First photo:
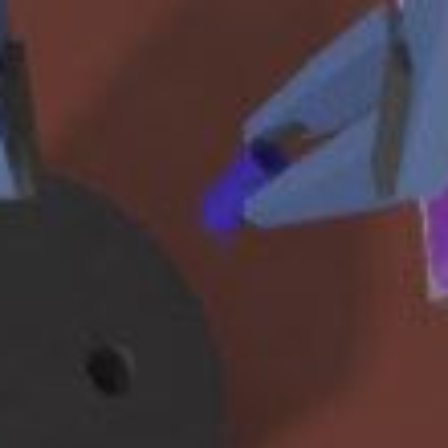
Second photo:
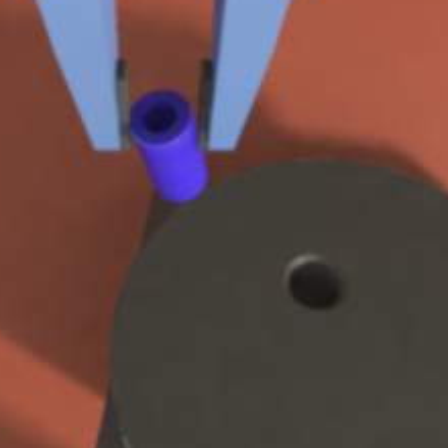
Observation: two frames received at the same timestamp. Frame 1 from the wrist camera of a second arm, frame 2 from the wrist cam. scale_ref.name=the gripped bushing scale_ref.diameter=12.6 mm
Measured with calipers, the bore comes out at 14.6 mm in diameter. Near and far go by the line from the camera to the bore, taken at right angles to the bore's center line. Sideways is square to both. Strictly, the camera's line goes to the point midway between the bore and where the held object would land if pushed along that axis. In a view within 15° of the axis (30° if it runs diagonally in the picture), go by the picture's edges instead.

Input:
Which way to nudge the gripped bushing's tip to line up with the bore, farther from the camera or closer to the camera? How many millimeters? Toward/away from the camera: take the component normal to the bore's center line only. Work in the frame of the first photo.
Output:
Closer, 30.9 mm

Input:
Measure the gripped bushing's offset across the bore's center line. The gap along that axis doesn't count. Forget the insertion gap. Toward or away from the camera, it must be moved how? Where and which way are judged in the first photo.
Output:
Toward the camera

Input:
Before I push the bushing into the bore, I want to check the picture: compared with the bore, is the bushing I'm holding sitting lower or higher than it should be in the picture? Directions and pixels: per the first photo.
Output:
higher

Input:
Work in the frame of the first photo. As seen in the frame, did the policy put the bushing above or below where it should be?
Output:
Above

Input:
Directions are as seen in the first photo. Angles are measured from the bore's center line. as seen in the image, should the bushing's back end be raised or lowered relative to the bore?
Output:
it should be lowered.

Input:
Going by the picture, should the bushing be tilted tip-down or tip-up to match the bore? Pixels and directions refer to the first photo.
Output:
tip-up

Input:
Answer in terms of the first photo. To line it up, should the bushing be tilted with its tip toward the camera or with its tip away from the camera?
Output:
Tilt it 3.2° with its tip toward the camera.

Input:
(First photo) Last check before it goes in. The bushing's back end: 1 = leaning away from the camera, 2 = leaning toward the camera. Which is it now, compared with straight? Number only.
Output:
2
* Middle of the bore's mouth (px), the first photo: (110, 369)
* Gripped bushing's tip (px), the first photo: (219, 215)
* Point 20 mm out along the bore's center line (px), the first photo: (154, 348)
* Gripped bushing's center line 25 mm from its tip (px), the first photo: (265, 162)
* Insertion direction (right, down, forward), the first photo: [-0.64, 0.24, 0.73]
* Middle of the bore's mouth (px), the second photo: (315, 282)
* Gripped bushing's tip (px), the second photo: (179, 176)
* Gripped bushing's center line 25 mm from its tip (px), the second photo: (160, 121)
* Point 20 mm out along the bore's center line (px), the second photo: (333, 246)
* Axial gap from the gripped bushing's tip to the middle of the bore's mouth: 34.0 mm
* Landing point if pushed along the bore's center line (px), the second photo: (178, 248)
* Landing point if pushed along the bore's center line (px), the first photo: (144, 257)
